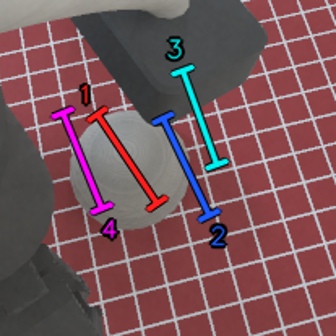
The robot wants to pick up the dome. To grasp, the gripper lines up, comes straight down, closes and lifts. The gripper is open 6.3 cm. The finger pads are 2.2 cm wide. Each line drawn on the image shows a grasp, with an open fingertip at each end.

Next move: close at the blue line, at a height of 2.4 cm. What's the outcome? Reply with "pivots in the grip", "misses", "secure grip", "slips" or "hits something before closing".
hits something before closing
